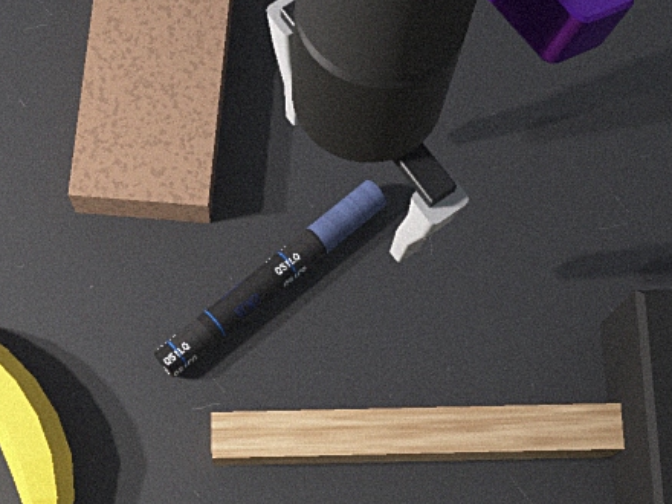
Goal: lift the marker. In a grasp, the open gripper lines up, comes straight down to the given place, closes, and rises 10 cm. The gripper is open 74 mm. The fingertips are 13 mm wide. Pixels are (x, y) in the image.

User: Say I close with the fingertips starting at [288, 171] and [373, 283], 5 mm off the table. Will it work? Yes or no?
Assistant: Yes
